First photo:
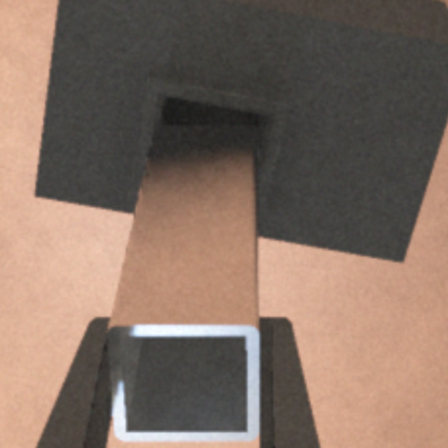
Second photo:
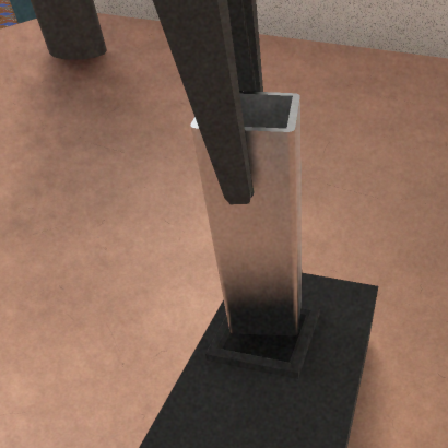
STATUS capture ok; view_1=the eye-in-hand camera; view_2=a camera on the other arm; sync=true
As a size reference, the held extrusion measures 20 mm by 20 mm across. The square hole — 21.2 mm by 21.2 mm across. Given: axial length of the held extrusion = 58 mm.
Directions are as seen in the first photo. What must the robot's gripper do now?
Turn the held extrusion 11.3° clockwise, as seen from its tail end. Move the held extrusion 1.1 mm farther from the camera. Then push it straight in.
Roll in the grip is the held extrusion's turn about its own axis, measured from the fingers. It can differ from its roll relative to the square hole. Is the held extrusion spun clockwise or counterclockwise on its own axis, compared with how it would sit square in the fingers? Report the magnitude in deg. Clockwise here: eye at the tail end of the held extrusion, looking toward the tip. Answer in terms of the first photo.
0.0°
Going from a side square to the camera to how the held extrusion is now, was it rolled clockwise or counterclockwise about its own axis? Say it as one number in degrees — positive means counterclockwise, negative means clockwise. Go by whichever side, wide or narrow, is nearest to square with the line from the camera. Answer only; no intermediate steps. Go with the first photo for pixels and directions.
+6.2
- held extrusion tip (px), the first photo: (206, 170)
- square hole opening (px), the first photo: (206, 154)
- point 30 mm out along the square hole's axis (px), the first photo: (194, 235)
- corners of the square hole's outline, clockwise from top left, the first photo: (163, 98), (268, 118), (247, 207), (147, 189)
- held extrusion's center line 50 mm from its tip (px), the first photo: (189, 344)
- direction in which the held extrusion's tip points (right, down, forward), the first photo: [0.00, -0.39, 0.92]
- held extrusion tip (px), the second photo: (267, 310)
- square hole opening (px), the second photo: (265, 328)
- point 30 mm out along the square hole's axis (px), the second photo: (260, 251)
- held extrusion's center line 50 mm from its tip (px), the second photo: (252, 148)
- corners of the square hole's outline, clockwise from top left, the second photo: (245, 300), (306, 312), (289, 359), (221, 346)
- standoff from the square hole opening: 8.6 mm
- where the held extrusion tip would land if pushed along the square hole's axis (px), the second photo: (268, 329)
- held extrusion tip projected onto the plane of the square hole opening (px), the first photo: (209, 149)
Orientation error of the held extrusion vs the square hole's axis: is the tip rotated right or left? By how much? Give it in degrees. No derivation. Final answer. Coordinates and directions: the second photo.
right, 1.0°
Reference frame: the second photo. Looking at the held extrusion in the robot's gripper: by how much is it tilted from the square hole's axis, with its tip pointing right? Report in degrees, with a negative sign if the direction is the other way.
+1.0
